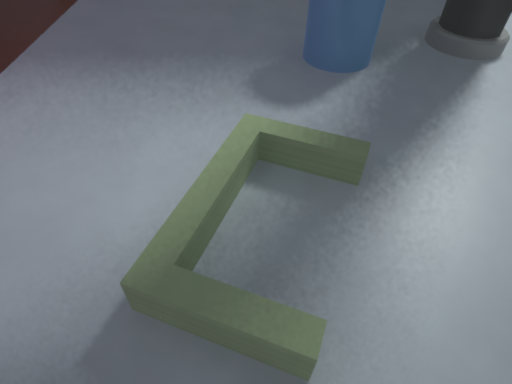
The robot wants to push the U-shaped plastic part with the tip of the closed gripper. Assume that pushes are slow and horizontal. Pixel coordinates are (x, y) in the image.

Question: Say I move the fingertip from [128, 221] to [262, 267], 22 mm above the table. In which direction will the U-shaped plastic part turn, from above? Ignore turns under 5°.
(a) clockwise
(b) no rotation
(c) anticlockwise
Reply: c
